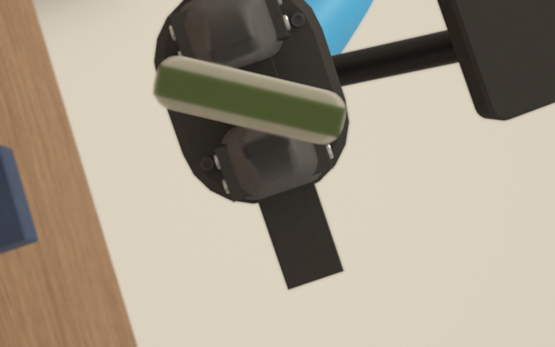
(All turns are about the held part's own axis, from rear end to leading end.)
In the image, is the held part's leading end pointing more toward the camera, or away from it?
toward
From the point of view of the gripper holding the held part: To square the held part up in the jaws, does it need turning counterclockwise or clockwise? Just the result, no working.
clockwise
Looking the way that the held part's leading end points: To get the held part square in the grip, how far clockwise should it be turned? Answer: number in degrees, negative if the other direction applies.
31.8
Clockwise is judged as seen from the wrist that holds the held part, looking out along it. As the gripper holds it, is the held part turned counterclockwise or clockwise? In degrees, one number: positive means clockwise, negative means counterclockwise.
-31.8
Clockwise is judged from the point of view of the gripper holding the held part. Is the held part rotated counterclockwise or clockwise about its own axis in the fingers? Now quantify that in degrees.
counterclockwise, 31.8°
